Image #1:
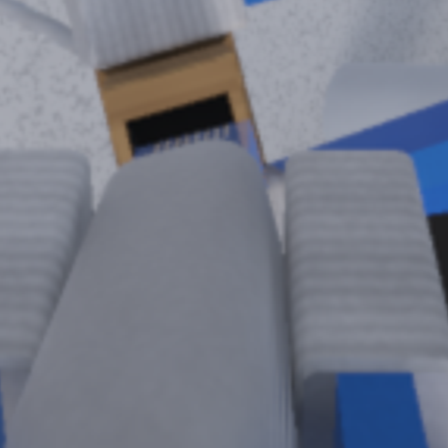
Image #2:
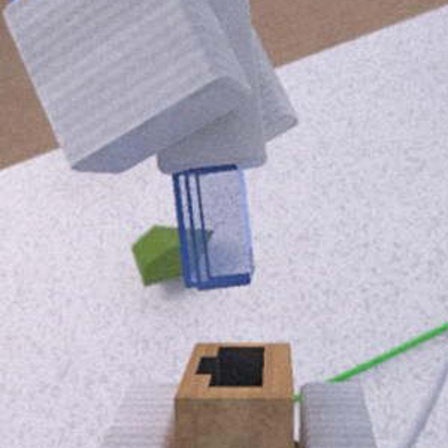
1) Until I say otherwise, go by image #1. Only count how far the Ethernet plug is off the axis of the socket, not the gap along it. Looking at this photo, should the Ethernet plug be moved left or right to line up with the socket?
It should be moved left.
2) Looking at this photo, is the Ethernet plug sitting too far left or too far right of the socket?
It's sitting too far right.
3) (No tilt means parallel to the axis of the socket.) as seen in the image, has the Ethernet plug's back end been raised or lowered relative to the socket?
it's been lowered.
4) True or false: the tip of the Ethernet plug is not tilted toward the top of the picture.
False
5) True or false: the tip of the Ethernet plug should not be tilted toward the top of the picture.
True
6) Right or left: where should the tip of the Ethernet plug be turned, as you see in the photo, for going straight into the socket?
left
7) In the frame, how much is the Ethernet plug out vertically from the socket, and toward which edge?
1 mm, toward the bottom edge
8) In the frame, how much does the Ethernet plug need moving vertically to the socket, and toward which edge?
1 mm, toward the top edge
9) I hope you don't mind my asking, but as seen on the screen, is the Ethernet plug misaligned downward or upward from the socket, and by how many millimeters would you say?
Downward, 1 mm
